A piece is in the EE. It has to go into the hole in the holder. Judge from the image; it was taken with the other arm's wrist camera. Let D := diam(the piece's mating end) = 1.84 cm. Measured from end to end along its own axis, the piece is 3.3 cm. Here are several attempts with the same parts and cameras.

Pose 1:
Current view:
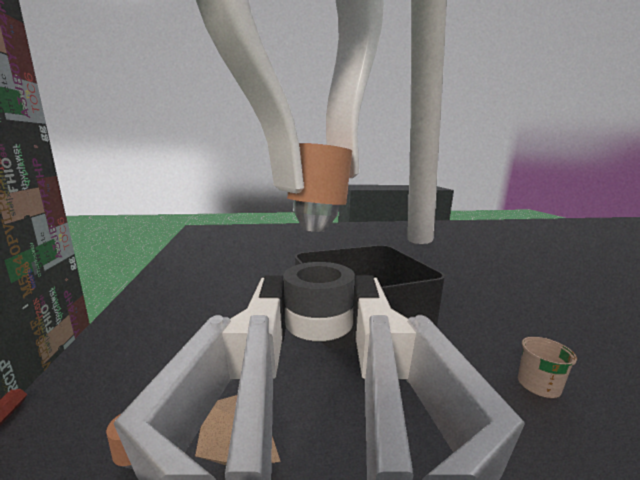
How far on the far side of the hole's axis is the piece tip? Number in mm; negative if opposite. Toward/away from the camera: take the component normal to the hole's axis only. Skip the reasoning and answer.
-1.9

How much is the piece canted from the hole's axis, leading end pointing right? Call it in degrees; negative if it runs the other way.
-6

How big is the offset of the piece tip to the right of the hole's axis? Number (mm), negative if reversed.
-2.2

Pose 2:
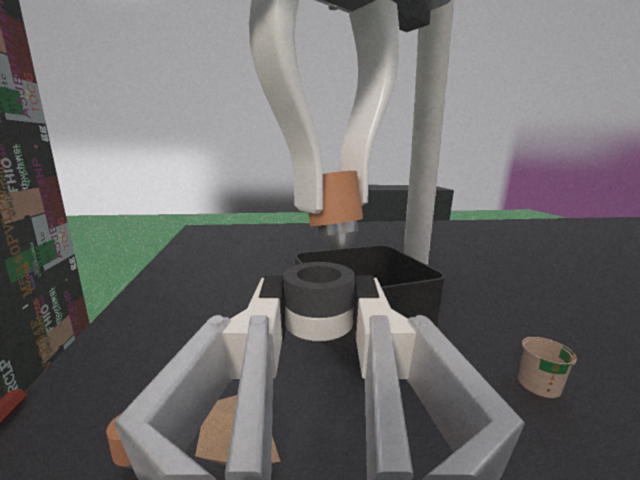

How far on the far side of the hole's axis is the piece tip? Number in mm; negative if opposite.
9.3

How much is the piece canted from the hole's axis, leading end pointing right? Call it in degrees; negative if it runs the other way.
8

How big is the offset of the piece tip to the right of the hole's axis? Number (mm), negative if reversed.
9.1

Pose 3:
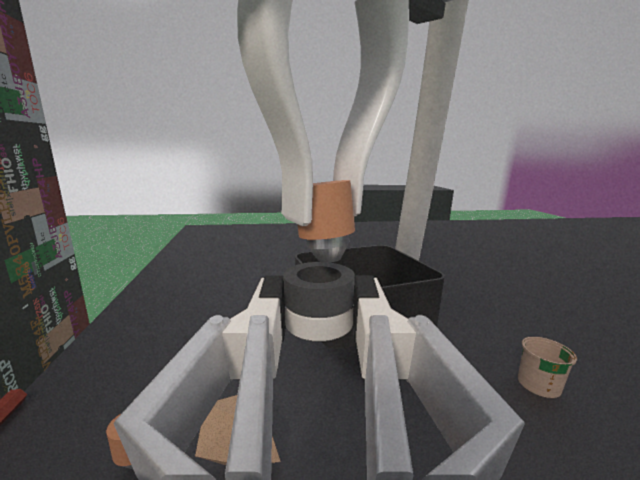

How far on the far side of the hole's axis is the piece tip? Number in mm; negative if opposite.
1.2

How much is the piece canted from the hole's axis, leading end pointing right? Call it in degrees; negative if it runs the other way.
6

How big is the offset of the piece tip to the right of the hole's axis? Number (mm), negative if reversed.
4.6

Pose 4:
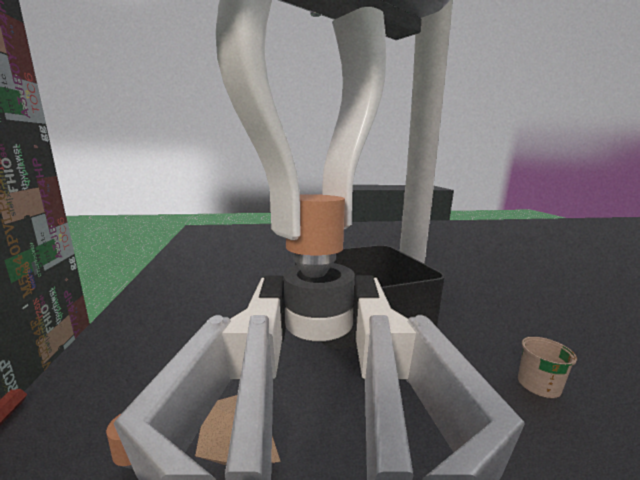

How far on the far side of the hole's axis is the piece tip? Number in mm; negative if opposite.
-1.5

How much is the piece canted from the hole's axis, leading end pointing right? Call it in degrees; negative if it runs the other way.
-1

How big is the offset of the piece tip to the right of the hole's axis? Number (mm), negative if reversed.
-2.1

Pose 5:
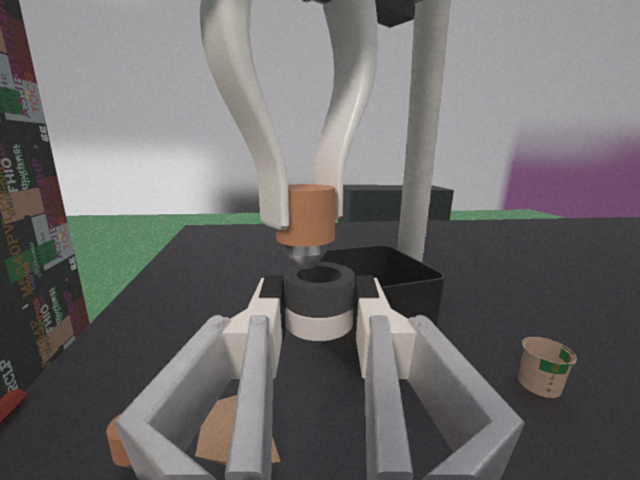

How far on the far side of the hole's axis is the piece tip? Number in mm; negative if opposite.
-2.5

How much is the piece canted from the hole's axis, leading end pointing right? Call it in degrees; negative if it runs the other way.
0

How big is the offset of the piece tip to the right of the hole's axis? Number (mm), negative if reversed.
-5.7
